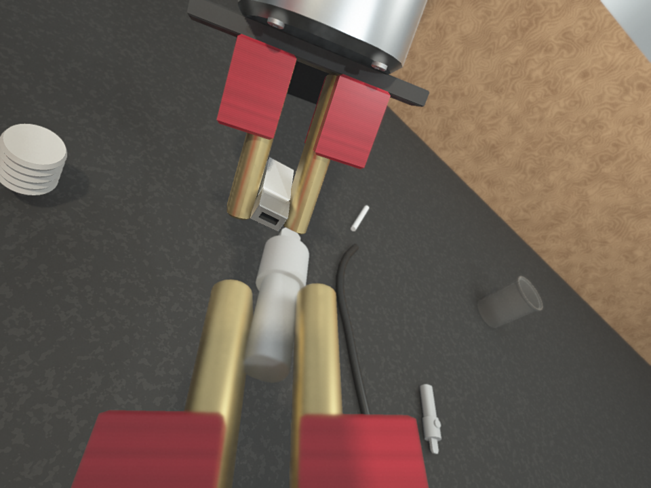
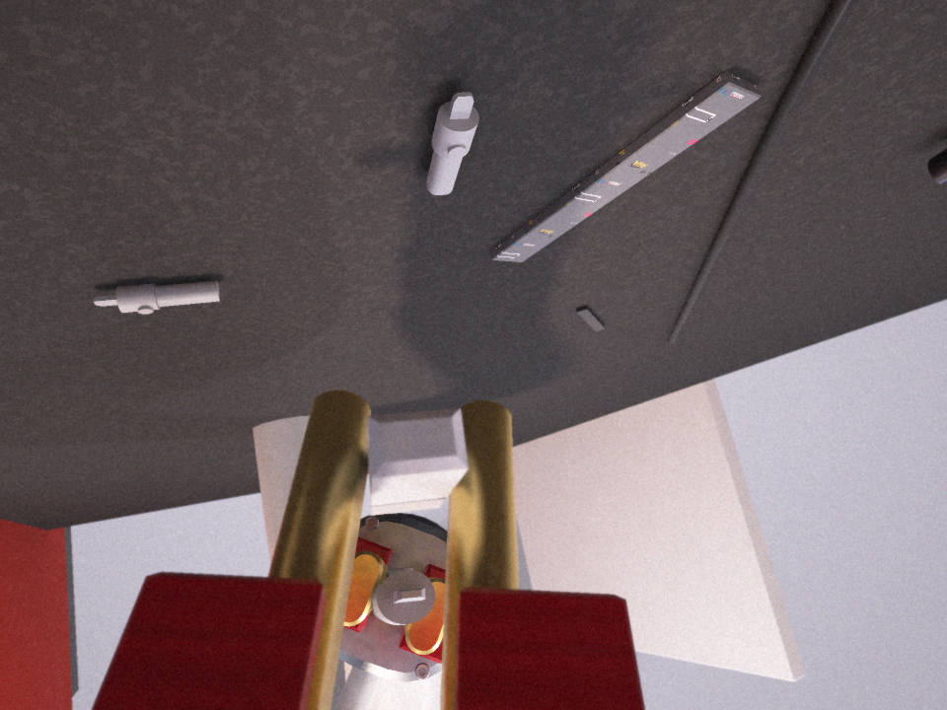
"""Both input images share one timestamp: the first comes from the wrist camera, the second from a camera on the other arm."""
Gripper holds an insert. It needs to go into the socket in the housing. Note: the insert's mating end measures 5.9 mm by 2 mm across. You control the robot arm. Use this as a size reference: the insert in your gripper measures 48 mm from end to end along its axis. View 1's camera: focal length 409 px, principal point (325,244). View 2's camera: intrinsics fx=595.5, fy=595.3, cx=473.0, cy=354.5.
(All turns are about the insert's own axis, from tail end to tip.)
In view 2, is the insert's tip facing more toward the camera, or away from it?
toward
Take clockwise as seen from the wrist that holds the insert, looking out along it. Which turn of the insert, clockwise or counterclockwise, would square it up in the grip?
counterclockwise
